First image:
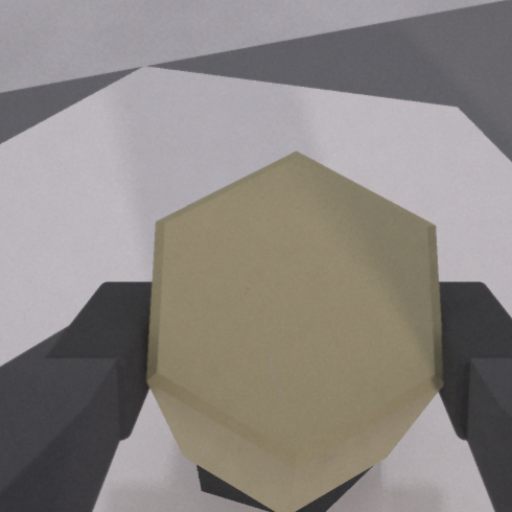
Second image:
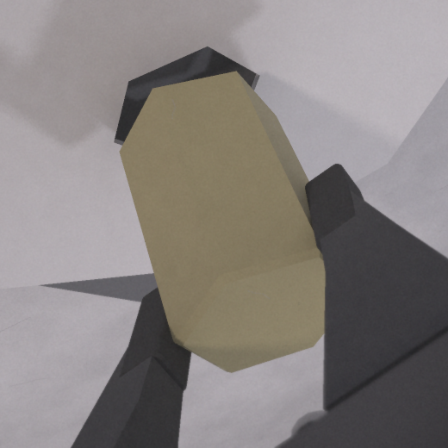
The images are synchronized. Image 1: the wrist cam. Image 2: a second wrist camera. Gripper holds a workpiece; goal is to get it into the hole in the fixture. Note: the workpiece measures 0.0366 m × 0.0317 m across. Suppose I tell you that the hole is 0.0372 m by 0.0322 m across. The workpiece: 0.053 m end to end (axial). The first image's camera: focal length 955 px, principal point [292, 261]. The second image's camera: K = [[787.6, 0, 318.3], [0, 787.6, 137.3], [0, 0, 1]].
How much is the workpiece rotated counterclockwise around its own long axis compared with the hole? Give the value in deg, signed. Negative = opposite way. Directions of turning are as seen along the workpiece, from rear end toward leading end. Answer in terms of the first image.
-13
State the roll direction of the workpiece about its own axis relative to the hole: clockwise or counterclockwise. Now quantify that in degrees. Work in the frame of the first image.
13° clockwise
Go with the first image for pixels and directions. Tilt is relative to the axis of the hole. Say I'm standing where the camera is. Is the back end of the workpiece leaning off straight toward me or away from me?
Toward
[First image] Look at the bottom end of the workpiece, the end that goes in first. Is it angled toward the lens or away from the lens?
away
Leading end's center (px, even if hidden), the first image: [285, 400]
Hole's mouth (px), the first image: [285, 415]
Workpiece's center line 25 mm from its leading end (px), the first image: [289, 361]
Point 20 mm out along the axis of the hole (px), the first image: [284, 372]
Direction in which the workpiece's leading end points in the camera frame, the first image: [-0.03, 0.35, 0.94]
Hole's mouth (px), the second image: [188, 108]
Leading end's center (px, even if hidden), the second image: [198, 129]
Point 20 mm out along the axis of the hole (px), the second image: [219, 170]
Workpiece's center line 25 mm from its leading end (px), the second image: [229, 208]
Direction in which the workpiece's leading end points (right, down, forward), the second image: [-0.36, -0.66, 0.66]
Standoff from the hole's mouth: 7.2 mm
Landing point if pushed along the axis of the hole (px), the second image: [188, 108]
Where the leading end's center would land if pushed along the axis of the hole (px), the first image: [285, 415]
